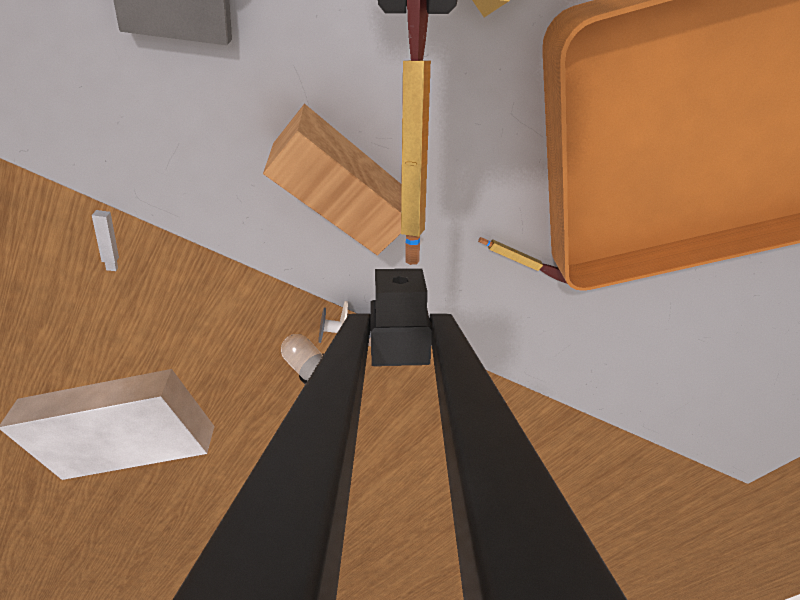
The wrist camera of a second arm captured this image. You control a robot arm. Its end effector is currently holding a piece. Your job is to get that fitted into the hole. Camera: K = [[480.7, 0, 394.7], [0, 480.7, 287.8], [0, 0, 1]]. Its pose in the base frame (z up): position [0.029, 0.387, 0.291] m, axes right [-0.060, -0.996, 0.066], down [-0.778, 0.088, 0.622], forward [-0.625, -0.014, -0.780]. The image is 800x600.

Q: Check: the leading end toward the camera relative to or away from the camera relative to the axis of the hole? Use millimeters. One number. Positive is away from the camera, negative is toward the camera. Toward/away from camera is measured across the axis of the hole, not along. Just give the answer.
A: 11.2

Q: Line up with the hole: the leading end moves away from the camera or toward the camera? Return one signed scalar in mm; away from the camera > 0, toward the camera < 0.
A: -11.2

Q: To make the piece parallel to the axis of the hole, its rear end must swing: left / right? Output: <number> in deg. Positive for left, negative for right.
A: 0

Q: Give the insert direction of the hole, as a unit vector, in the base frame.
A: [-0.98, 0.08, 0.18]

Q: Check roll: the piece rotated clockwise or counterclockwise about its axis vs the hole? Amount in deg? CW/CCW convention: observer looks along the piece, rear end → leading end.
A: Can't tell exactly from this view: probably between 42° clockwise and 9° clockwise. I'd look again from closer, or from another side.

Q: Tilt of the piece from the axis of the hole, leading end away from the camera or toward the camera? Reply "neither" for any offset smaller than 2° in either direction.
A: neither

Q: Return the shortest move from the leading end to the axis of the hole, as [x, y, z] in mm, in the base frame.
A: [2.3, 4.4, 10.7]

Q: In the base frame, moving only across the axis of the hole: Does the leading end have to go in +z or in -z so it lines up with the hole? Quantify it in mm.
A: +z, 10.7 mm

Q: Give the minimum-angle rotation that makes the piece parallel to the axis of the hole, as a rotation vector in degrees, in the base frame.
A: [0, -1, 0]
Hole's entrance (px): (400, 279)
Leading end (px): (412, 262)
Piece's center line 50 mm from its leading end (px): (416, 83)
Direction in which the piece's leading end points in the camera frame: [0.00, 0.89, 0.46]
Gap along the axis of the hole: 0.4 mm
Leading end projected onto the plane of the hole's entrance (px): (412, 263)
